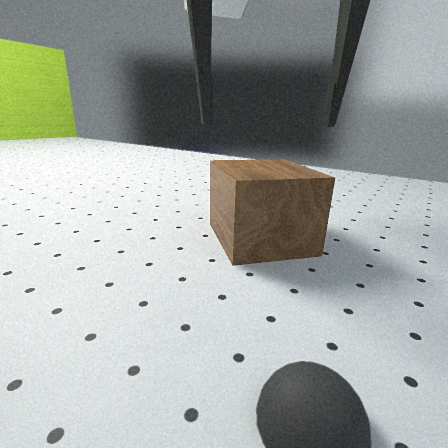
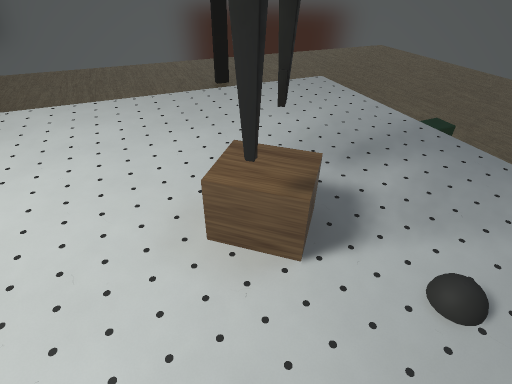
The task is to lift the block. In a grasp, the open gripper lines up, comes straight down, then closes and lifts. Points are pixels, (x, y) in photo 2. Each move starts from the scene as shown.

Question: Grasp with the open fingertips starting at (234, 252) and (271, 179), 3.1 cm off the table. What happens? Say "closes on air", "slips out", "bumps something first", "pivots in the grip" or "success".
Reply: bumps something first

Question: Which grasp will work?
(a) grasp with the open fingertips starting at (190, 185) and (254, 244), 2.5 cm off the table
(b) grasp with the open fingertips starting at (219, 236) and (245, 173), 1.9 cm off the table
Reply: (b)

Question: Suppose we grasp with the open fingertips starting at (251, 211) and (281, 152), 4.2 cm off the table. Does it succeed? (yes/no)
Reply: yes

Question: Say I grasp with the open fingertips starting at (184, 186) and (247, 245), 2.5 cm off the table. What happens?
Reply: It slips out as the fingers close.

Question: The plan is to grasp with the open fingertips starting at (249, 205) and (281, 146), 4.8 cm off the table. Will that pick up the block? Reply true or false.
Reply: true

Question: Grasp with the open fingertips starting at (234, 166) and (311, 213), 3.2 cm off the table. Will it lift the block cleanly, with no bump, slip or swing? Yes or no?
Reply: No

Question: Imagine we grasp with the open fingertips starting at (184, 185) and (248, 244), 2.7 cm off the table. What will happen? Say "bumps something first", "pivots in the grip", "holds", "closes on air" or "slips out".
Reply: slips out

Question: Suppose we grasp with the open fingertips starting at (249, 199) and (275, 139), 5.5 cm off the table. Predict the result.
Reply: The fingers miss it, and close on air.

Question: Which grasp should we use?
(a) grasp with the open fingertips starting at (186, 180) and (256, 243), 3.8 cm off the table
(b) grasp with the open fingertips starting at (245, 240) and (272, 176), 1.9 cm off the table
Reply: (b)

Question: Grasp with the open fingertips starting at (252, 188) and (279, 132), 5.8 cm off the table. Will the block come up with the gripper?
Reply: No
